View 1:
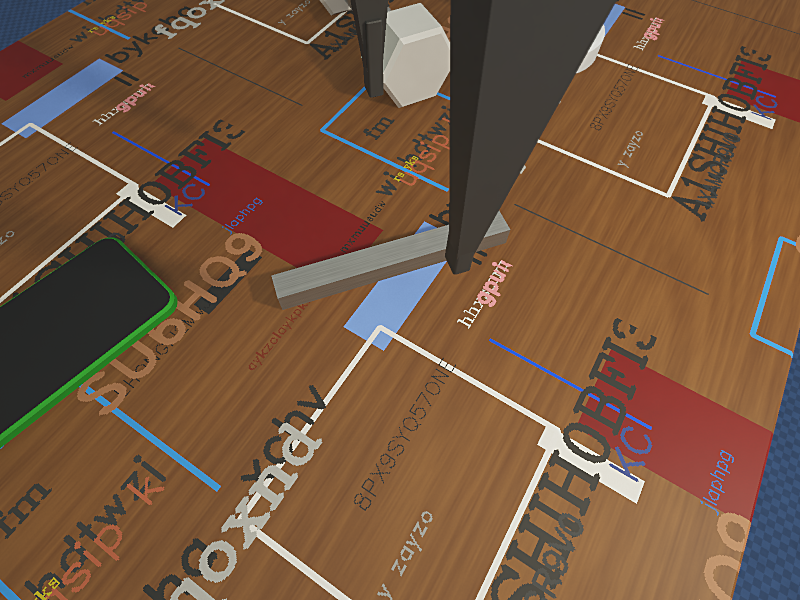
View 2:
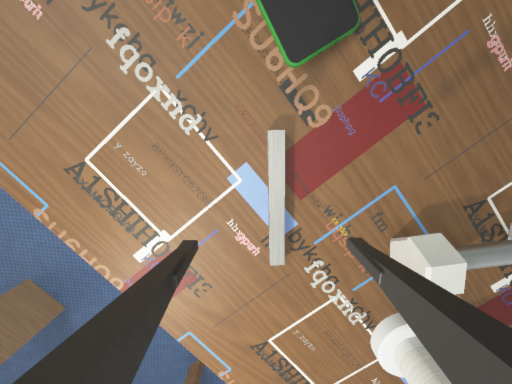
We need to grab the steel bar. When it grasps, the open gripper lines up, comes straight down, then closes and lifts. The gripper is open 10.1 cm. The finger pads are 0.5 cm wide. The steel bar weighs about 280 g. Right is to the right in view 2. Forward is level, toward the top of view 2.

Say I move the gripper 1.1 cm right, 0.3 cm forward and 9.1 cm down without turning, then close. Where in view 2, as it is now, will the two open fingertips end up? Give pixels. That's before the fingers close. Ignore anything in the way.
(230, 202) and (320, 200)

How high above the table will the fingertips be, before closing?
0.5 cm

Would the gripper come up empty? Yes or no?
No

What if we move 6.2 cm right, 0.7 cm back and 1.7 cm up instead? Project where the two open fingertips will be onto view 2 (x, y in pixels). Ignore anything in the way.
(292, 268) and (458, 265)

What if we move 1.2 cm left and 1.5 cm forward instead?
(178, 224) and (329, 222)

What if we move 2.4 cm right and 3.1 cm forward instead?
(232, 201) and (388, 198)

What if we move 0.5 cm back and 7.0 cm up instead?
(144, 354) and (431, 350)
